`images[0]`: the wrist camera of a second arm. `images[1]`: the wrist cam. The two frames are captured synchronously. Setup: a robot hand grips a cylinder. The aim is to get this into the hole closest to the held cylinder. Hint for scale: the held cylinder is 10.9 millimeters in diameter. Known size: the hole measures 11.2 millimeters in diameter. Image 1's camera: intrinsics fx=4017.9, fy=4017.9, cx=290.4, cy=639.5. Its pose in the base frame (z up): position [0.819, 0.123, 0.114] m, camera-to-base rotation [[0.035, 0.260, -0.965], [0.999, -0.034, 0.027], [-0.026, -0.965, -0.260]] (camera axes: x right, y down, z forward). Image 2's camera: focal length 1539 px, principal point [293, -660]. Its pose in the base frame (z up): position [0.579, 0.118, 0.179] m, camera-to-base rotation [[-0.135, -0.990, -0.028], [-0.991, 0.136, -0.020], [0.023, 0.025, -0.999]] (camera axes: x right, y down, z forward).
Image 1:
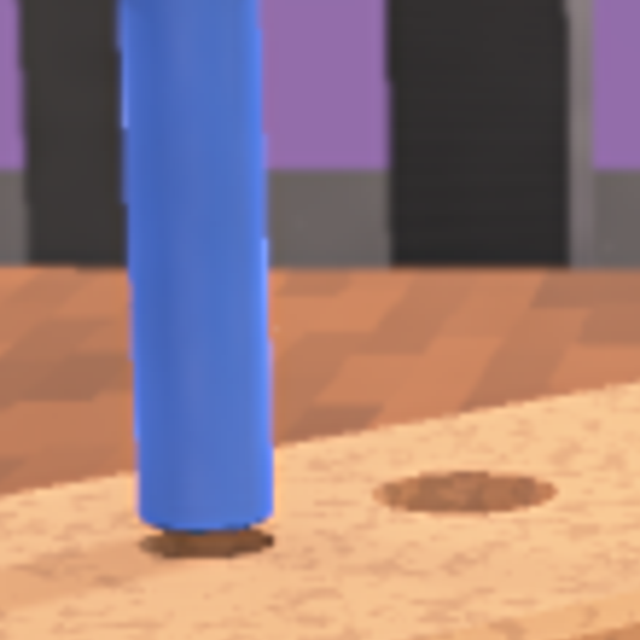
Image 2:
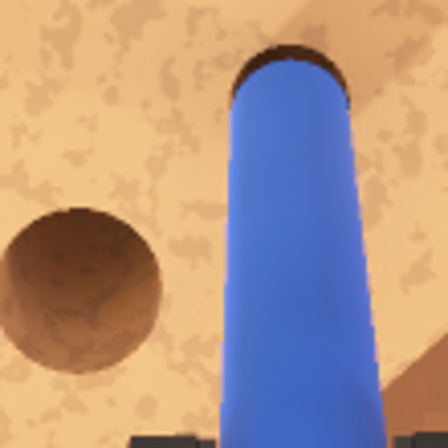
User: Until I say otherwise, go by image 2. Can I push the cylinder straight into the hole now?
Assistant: Yes. It's lined up and straight, so push it straight in.
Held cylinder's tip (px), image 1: [206, 518]
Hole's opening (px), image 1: [206, 542]
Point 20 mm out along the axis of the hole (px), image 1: [198, 296]
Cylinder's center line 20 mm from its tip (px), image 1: [198, 272]
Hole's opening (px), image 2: [289, 103]
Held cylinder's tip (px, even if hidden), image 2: [289, 116]
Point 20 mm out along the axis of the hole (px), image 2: [294, 233]
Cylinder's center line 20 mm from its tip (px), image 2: [295, 248]
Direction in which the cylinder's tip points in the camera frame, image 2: [-0.02, -0.02, 1.00]
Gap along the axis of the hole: 1.9 mm
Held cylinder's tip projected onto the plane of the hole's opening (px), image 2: [289, 105]
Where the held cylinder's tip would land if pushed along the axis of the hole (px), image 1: [207, 542]
